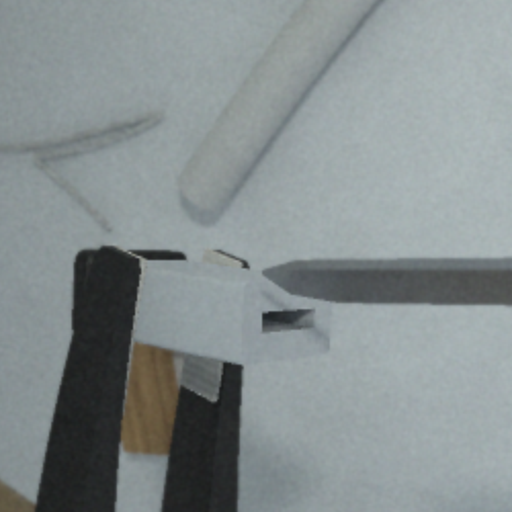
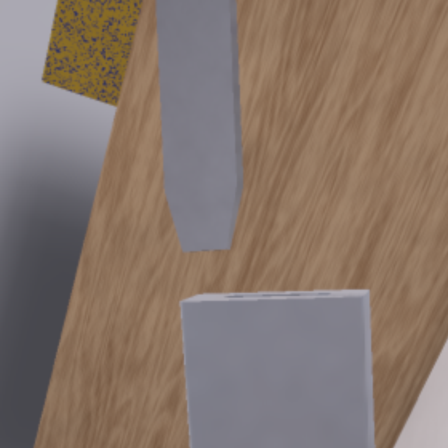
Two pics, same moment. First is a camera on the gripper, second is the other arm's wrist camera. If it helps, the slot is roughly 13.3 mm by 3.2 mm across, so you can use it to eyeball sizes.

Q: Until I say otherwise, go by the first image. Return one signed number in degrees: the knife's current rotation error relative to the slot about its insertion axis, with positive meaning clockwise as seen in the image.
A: 25
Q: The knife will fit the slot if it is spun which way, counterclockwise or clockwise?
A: counterclockwise
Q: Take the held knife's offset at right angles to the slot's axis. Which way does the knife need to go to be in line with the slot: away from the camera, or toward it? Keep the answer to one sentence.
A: It needs to go away from the camera.
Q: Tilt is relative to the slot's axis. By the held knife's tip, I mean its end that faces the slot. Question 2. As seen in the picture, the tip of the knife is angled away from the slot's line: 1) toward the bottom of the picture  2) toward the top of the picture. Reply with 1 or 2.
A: 1
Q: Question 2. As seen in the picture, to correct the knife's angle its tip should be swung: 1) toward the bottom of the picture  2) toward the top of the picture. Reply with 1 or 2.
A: 2
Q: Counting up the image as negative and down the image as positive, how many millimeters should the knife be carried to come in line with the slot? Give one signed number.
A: +5.4 mm
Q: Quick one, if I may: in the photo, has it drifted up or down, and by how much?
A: Up, 5.4 mm
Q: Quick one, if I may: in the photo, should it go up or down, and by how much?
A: Down, 5.4 mm
